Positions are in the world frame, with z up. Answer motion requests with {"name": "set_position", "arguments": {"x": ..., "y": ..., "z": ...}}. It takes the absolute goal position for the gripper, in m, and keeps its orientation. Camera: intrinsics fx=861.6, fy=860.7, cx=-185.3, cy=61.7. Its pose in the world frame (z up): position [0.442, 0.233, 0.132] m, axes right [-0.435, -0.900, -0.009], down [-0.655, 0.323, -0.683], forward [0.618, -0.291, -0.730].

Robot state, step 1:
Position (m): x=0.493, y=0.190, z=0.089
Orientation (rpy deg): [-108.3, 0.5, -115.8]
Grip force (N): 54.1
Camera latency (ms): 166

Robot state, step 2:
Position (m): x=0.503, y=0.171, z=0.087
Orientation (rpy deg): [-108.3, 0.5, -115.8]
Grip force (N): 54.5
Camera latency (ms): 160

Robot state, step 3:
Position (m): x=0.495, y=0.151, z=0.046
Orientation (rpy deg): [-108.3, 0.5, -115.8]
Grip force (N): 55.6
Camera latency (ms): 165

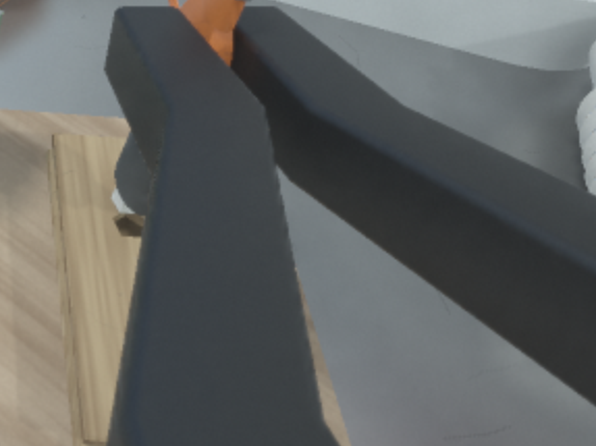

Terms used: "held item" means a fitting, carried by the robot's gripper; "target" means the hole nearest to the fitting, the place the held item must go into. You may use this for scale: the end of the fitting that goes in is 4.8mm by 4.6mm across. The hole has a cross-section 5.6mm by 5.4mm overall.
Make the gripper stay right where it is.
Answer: {"name": "set_position", "arguments": {"x": 0.495, "y": 0.151, "z": 0.046}}
